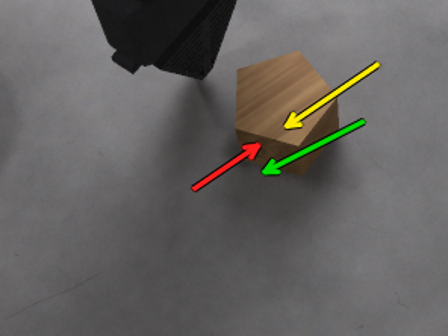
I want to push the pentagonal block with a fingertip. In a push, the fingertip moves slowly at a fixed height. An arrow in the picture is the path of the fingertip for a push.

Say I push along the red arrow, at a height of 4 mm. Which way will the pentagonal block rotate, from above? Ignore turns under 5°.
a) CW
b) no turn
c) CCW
b
